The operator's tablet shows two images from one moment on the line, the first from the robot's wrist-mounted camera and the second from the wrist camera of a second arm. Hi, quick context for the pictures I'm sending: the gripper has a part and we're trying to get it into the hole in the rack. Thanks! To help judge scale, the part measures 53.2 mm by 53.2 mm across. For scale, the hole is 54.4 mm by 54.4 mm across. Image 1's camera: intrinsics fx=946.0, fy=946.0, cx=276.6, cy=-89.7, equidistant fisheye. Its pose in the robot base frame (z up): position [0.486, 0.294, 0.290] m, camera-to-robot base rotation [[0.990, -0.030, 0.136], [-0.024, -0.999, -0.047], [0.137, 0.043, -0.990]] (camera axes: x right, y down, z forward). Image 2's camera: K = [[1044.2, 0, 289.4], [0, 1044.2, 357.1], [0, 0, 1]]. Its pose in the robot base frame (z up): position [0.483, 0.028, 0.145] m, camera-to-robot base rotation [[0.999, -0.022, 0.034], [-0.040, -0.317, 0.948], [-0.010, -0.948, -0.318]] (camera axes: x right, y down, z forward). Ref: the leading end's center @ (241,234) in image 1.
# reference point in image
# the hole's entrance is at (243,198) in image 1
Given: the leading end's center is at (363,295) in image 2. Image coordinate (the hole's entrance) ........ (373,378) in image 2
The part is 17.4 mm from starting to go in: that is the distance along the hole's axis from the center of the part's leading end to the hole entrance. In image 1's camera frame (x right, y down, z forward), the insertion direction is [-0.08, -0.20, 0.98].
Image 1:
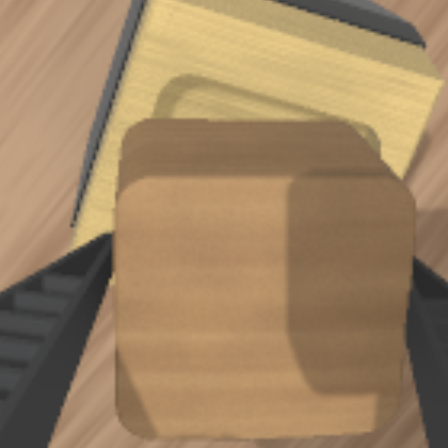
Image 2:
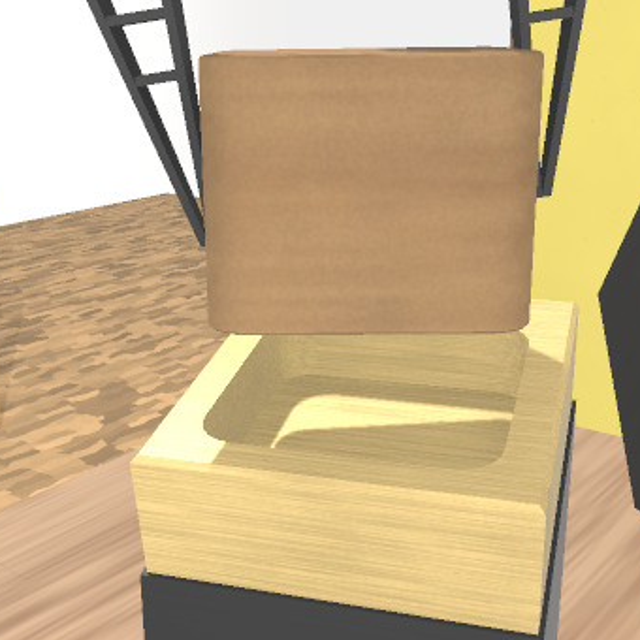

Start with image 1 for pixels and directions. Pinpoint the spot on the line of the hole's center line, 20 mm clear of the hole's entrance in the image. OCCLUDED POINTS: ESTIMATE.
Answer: (248,242)
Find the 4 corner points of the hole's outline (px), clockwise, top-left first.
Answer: (168,65), (390,130), (310,312), (103,259)
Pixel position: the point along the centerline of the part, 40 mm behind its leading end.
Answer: (262,310)
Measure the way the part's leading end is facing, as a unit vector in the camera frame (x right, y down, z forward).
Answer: [-0.13, -0.02, 0.99]
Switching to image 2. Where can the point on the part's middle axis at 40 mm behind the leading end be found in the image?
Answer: (364,70)
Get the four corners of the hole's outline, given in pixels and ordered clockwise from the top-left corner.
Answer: (282,308), (533,327), (498,474), (189,438)
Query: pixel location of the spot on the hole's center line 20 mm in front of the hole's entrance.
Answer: (371,283)
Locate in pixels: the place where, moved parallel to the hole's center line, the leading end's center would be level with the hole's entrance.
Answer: (365,377)
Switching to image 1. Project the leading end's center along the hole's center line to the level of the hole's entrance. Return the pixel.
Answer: (237,196)
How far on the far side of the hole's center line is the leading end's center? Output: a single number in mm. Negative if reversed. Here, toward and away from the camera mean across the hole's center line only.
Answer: -1
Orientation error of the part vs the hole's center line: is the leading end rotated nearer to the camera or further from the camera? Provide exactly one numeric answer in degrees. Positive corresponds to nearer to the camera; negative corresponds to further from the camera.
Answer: -10
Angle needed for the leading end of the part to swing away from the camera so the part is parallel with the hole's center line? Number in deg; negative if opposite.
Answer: -10
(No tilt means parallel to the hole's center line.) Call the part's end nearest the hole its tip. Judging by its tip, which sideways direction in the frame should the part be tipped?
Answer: Right
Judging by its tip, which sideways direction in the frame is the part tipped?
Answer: Left
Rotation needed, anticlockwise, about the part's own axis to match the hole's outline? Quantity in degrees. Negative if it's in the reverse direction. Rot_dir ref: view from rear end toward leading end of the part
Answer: -16
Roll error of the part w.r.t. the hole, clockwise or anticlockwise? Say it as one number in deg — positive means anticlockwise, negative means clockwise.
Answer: 16
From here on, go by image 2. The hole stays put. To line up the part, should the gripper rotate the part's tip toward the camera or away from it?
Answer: Rotate the tip 11° away from the camera.
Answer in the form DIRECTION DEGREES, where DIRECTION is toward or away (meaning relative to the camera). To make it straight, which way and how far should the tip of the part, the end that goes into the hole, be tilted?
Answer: away 11
